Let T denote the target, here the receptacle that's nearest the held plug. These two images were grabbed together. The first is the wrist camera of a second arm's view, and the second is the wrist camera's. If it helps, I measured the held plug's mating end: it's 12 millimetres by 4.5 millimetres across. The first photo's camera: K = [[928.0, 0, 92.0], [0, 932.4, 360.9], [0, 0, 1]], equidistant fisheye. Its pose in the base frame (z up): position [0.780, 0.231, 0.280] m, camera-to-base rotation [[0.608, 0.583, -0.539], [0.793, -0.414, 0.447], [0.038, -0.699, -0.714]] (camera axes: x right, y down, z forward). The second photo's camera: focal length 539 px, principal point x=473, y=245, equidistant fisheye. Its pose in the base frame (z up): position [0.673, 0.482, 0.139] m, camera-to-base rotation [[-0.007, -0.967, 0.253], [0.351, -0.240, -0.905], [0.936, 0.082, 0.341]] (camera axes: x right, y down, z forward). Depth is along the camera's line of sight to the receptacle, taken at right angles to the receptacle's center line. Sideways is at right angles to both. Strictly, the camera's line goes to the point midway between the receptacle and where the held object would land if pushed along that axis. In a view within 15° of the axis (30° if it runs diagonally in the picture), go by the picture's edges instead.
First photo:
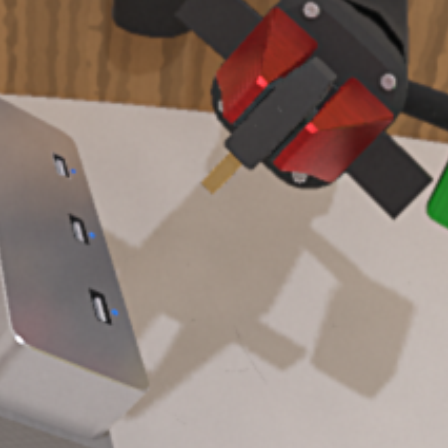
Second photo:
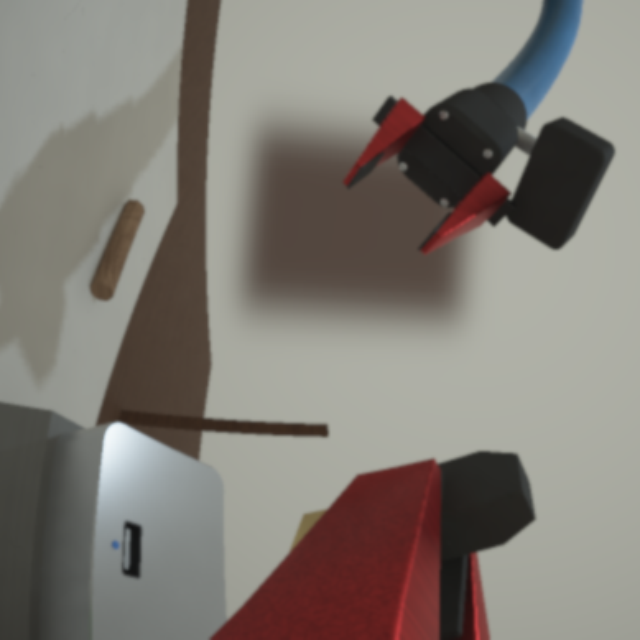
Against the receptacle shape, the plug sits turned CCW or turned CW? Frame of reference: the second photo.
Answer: CW
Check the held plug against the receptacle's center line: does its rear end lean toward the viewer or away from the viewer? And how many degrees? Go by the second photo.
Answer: Away, 2°
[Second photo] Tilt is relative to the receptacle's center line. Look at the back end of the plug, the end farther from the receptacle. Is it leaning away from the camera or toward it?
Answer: Away
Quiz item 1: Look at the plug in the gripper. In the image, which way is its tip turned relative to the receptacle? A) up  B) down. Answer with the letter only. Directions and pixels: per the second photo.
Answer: B
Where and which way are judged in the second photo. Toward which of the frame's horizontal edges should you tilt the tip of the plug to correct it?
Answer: Toward the top edge
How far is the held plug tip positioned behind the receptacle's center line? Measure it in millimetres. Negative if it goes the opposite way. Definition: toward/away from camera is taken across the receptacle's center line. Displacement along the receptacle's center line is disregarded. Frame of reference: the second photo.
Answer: -0.7
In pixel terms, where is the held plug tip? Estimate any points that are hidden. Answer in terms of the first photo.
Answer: x=212, y=183
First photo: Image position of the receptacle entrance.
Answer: x=100, y=306
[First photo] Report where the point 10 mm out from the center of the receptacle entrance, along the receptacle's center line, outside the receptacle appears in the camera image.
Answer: x=121, y=282
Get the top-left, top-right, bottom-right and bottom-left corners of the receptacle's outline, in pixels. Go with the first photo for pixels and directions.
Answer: x=89, y=289, x=102, y=295, x=110, y=324, x=97, y=318
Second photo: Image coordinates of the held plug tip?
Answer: x=300, y=542
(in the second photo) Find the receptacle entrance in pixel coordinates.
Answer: x=132, y=549
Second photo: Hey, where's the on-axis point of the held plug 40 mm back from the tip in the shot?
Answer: x=510, y=490
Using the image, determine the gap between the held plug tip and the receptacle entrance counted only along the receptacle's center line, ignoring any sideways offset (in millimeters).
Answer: 48.5 mm
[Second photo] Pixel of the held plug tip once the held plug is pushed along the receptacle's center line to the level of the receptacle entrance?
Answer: x=130, y=552
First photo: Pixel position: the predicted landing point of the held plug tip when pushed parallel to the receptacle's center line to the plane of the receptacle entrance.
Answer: x=101, y=305
